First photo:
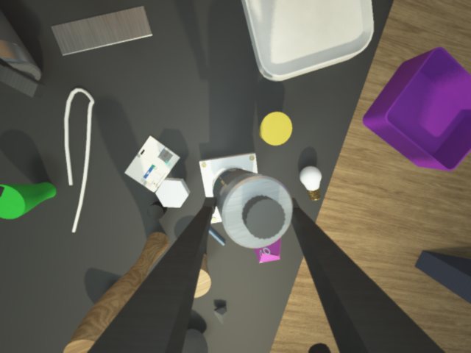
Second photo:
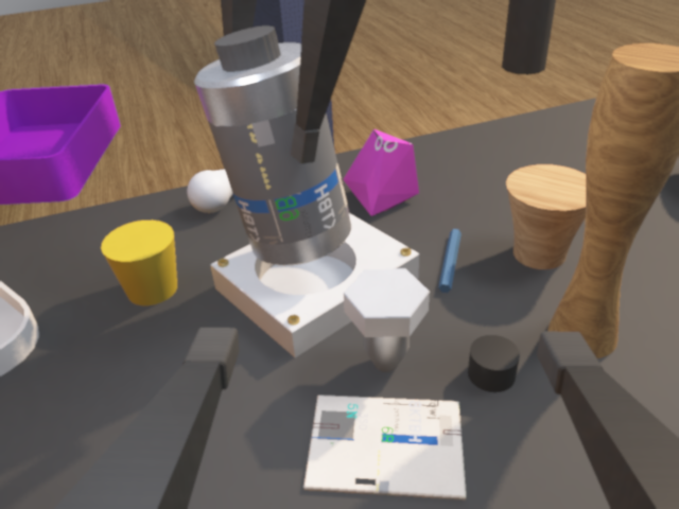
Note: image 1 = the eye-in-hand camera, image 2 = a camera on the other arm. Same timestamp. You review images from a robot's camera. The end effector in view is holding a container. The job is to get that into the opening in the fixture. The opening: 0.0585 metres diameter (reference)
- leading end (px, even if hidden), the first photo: (233, 188)
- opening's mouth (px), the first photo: (232, 185)
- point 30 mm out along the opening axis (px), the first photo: (234, 192)
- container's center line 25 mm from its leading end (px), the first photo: (237, 192)
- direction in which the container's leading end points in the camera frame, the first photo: [-0.21, -0.12, 0.97]
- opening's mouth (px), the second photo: (305, 261)
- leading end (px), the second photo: (302, 238)
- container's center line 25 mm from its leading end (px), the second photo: (291, 199)
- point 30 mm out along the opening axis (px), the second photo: (301, 217)
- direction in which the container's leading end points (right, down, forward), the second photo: [0.21, 0.82, 0.53]
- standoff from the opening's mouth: 16.6 mm
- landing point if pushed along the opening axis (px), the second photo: (304, 261)
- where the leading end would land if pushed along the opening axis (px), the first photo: (232, 185)

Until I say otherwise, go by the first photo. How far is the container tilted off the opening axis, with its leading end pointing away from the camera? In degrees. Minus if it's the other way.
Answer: 4

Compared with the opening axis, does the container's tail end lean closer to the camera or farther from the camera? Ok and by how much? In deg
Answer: 4° closer

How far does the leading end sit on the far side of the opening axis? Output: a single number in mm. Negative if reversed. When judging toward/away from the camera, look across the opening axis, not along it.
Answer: -0.5

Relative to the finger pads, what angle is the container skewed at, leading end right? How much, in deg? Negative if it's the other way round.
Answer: -14

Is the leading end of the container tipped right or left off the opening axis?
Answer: left

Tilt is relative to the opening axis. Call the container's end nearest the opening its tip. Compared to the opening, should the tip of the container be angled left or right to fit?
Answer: Right.
